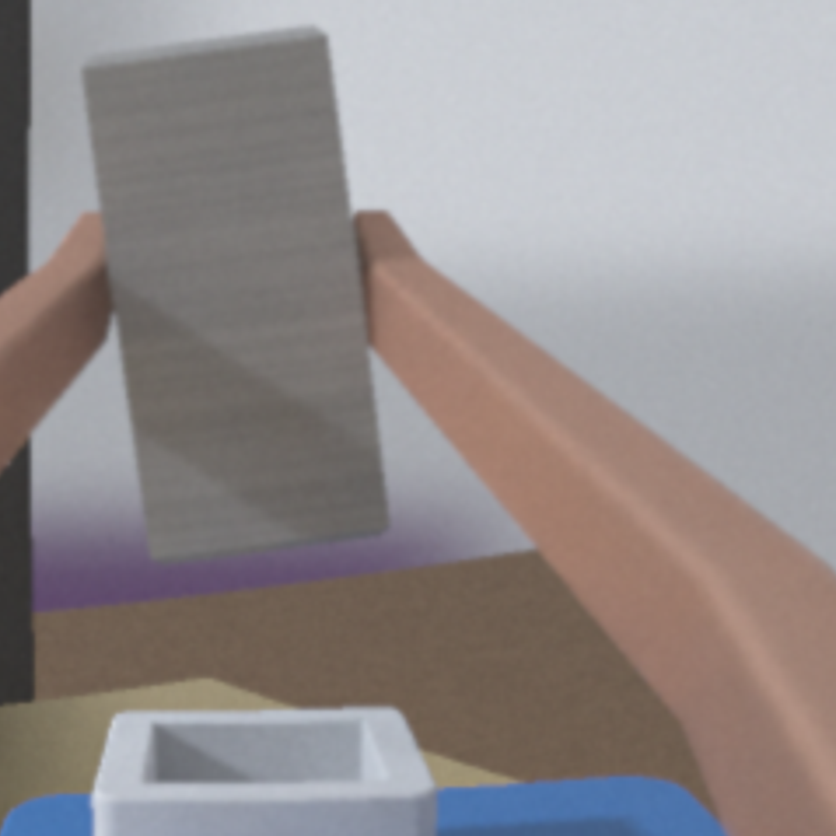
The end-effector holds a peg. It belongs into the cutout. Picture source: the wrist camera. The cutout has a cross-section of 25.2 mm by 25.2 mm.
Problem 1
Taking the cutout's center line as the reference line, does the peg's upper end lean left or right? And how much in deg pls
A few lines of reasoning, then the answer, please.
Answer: Tip at (268, 522)
50 mm back along its center line: (208, 73)
If it were straight, that would be at (264, 75)
The difference has a component of 54.9 px left
At about 9.07 px/mm, that's 54.9 / 9.07 = 6.1 mm
Its upper end leans asin(6.1 / 50) = 7° that way, so its tip points right
Answer: 7 degrees left

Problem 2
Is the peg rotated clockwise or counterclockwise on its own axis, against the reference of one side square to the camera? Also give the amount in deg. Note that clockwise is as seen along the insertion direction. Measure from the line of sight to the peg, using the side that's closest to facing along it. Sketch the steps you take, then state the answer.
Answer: Across its tip, its midline runs from (168, 534) to (368, 508)
Square to the camera, that would run from (168, 535) to (368, 508)
So it's rolled about 0°
Answer: 0 degrees

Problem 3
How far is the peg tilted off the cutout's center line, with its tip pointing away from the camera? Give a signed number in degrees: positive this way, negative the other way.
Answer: 8

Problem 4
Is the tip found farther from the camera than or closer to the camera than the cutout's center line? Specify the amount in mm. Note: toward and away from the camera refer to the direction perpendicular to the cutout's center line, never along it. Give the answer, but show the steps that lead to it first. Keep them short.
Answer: Tip at (268, 522), cutout at (261, 749)
Gap along the axis ≈ 26.6 mm
Pushed straight in, it lands at (269, 750)
Its miss has a component of 1.1 px closer to the camera
Scale that way ≈ 2.43 px/mm
Offset = 1.1 / 2.43 = 0.5 mm
Answer: 0.5 mm closer

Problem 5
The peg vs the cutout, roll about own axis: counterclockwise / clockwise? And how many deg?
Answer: 1 degree clockwise

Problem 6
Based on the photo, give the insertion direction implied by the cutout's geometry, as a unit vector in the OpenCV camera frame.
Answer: [0.01, 0.99, -0.11]

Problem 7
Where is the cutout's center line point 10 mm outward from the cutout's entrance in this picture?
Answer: (261, 665)
